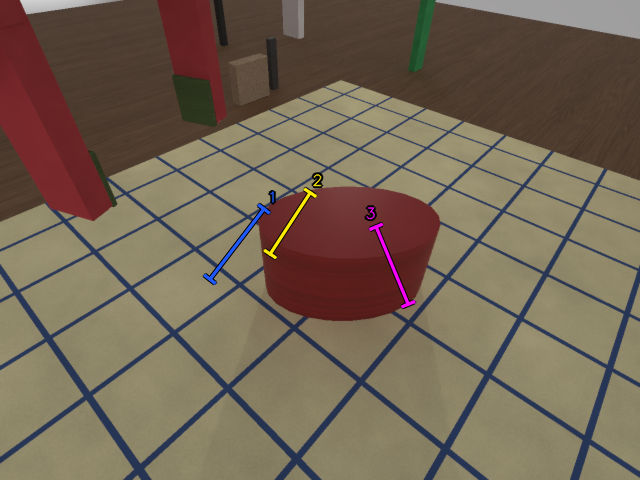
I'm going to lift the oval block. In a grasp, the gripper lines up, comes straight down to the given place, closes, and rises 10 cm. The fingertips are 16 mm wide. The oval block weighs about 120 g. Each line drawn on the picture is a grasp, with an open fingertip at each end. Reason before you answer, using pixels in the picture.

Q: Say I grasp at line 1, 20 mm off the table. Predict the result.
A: Open fingertips: [209, 279] and [263, 208]
Way in: clear.
Between the pads: nothing. They close 7 mm to the side of it.
Answer: The fingers miss it, and close on air.
